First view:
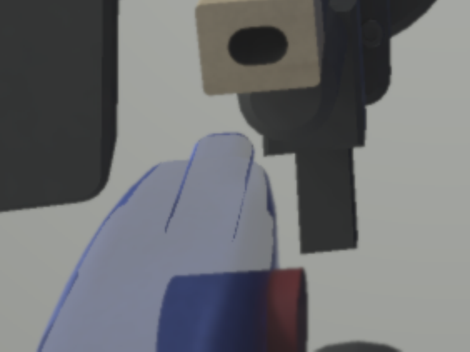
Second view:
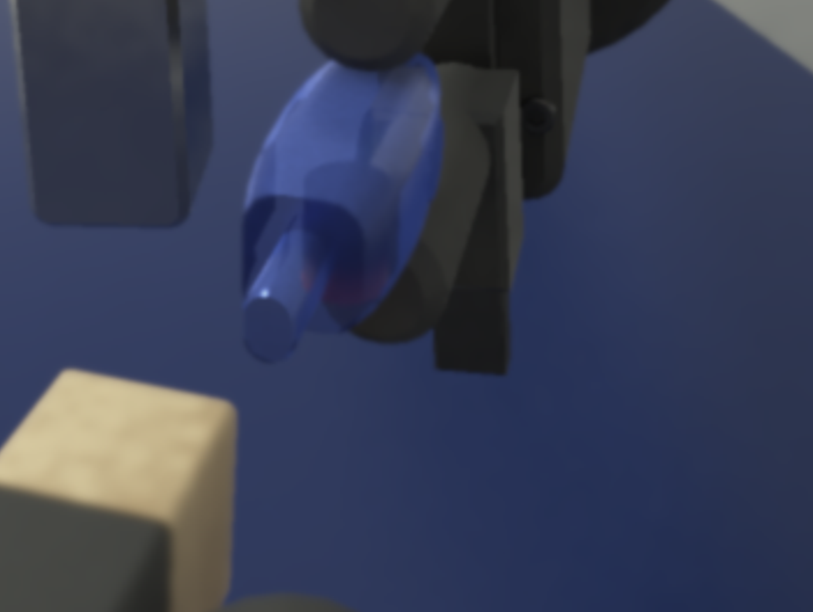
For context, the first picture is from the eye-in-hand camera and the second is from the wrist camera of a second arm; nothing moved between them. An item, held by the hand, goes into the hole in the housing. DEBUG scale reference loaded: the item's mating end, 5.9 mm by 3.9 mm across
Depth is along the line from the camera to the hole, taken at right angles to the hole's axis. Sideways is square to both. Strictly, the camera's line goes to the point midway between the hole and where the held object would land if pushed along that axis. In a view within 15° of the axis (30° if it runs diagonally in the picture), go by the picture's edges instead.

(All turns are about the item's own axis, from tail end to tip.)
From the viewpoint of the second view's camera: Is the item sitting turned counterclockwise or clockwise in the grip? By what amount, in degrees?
Clockwise, 5 deg
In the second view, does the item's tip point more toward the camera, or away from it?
Toward
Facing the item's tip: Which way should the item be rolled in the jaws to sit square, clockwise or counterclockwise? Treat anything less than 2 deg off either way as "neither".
Counterclockwise
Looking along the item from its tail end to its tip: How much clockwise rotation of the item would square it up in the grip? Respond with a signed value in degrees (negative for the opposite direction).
5
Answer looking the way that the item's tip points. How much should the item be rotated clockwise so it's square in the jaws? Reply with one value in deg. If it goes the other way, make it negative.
5
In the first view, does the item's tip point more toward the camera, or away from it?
Away
